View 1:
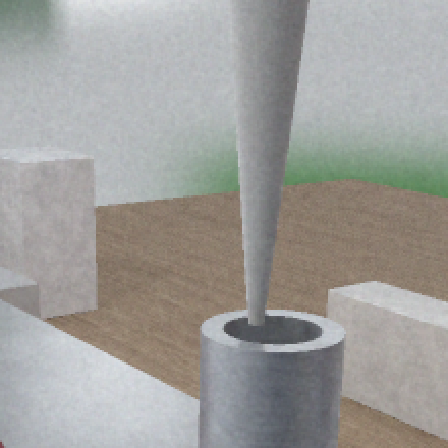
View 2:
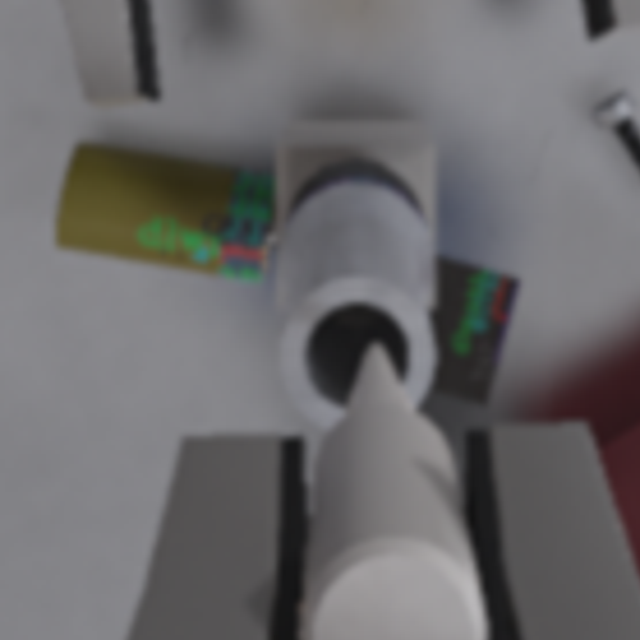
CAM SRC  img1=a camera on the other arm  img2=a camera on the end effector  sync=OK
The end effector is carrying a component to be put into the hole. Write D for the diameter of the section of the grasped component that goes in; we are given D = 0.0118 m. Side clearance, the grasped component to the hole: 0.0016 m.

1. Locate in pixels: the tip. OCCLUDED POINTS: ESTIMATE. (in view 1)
[256, 323]
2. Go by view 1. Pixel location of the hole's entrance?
[272, 329]
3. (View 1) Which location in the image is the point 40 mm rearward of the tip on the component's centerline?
[267, 39]
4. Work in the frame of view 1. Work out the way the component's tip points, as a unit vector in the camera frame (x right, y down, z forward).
[-0.02, 0.93, 0.37]
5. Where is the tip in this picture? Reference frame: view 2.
[375, 352]
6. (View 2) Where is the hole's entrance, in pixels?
[357, 356]
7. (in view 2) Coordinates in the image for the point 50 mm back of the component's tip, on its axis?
[383, 472]
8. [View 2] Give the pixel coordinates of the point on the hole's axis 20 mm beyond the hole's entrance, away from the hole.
[358, 396]
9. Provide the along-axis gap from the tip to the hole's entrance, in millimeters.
1.0 mm
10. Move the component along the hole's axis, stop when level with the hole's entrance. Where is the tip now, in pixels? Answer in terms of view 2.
[375, 351]
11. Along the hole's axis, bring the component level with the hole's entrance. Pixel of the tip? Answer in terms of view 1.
[255, 329]
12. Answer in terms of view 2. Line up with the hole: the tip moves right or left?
Left
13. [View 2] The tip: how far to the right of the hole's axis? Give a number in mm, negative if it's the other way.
+2.5
